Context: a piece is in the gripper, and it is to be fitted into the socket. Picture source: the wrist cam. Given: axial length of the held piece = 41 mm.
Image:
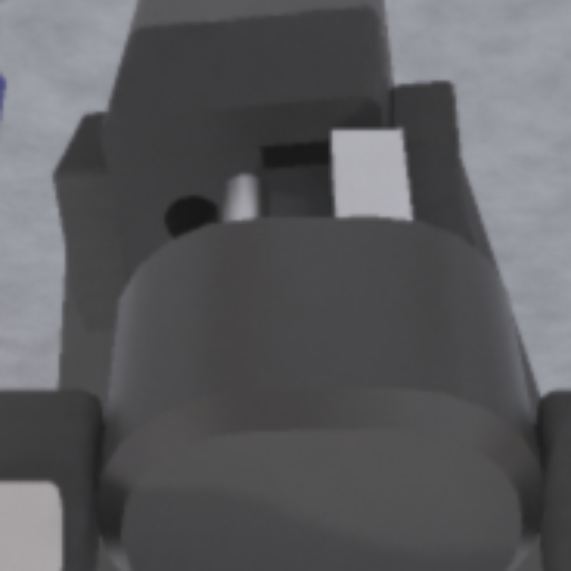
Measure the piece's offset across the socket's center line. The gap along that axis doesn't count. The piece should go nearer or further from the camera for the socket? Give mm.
Further, 6 mm.
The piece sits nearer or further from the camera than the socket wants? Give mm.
Nearer, 6 mm.
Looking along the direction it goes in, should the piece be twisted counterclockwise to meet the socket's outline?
Yes.
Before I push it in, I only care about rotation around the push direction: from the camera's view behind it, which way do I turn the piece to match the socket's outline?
Counterclockwise
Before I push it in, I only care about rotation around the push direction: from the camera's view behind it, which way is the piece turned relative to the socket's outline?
Clockwise
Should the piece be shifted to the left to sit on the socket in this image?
Yes
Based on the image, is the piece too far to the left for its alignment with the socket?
No
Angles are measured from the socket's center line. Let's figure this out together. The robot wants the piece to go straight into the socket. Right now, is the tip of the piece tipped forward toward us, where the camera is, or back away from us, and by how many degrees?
Forward toward us, 4 degrees.
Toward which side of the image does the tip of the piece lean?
Left
